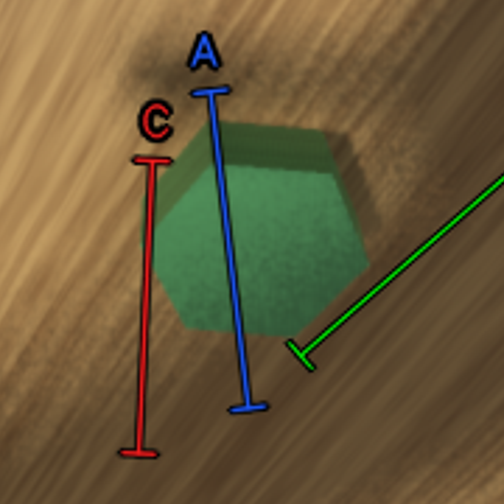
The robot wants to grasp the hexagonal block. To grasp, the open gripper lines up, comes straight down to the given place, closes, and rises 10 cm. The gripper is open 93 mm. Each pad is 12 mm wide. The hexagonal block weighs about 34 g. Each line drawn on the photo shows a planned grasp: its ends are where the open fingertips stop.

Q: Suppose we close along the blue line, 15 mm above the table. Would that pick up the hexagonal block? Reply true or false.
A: true
